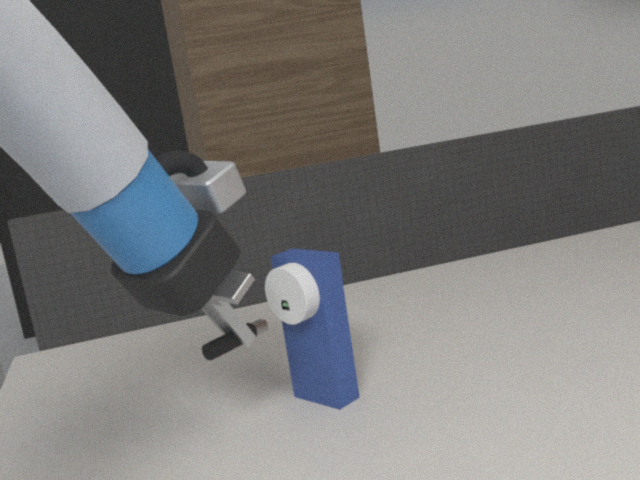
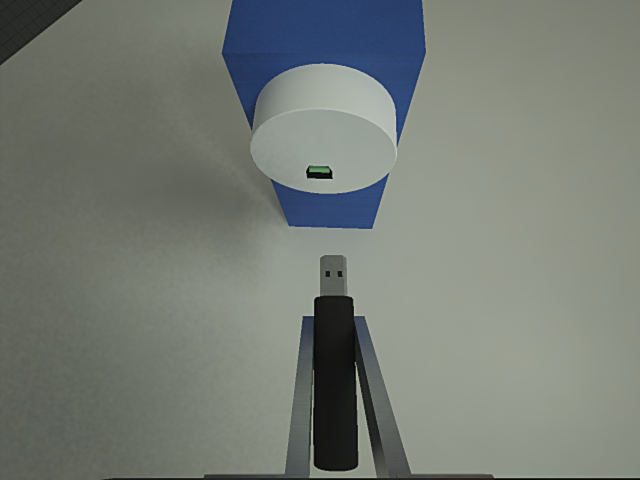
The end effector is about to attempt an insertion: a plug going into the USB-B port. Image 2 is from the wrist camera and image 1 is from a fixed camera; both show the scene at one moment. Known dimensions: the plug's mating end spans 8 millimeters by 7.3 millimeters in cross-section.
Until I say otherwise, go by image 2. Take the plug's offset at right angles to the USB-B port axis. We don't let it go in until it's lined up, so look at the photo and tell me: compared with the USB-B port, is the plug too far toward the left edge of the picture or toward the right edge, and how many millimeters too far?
Toward the right edge, 5.6 mm

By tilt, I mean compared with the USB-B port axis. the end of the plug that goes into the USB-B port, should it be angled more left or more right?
right

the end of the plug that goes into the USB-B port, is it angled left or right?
left

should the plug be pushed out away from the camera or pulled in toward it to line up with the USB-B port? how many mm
pulled in toward the camera, 3.9 mm

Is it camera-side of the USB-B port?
No.

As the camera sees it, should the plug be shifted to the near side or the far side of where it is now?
the near side
